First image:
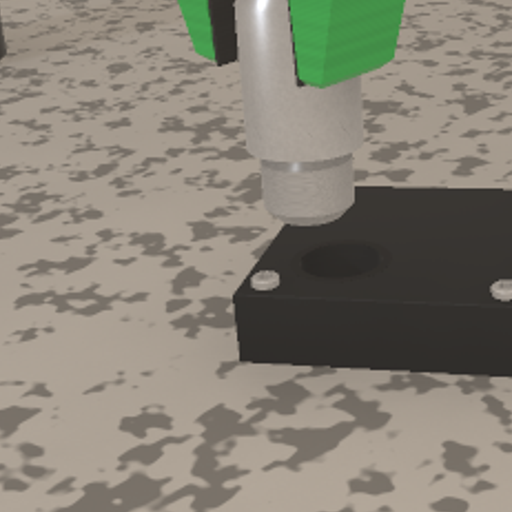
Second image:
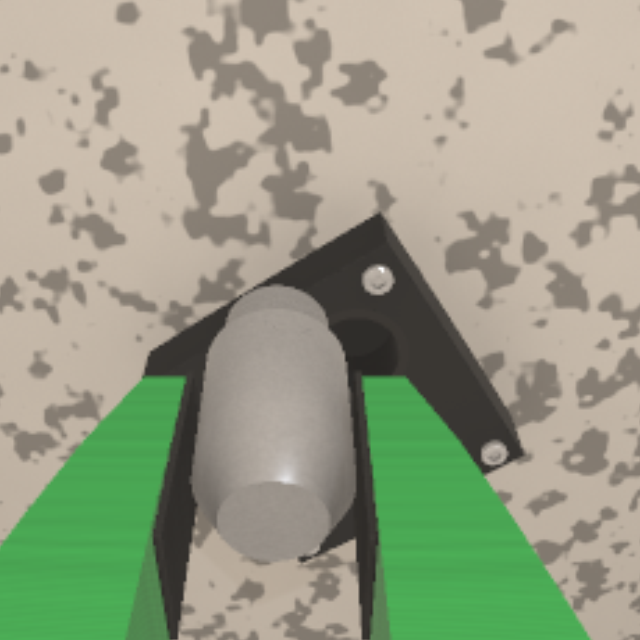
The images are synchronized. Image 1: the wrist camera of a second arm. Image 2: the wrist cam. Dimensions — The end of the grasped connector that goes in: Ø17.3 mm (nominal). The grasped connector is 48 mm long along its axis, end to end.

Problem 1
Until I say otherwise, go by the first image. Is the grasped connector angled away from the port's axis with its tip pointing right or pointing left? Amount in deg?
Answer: 1 degree left
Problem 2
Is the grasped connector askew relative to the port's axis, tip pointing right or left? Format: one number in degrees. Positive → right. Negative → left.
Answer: -1
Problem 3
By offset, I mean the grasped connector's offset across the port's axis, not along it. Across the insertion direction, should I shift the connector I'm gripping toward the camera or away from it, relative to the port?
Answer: I should shift it away from the camera.
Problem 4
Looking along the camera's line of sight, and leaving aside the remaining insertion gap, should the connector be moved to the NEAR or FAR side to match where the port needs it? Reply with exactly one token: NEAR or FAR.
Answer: FAR
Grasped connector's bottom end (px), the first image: (310, 214)
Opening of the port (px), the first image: (340, 260)
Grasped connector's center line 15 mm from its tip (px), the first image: (304, 138)
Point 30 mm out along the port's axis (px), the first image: (329, 127)
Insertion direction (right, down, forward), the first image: [0.07, 0.93, 0.36]
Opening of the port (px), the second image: (356, 356)
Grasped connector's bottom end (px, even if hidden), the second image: (277, 322)
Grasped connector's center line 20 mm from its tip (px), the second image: (275, 391)
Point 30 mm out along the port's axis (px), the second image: (365, 446)
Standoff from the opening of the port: 21 mm
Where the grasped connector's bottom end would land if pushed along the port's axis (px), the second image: (279, 268)
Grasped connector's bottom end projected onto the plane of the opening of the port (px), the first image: (318, 313)
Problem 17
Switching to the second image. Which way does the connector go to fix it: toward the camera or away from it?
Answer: Away from the camera, 20 mm.
